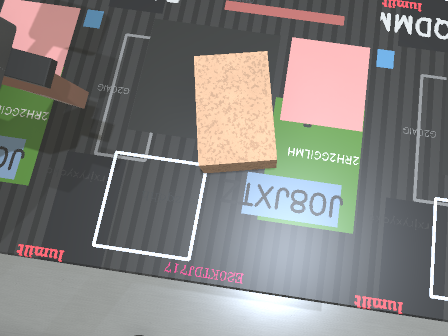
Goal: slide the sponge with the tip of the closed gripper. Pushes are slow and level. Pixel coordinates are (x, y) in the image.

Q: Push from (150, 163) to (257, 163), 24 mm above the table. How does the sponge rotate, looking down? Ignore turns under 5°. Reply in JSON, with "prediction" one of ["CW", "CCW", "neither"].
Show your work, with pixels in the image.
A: In the image, it goes mostly right.
The center of mass is at (235, 112). Projected to the push's height, it's at (234, 108).
The push's line passes below the center of mass.
Pushing right, below the center of mass, turns it counterclockwise.
Answer: {"prediction": "CCW"}
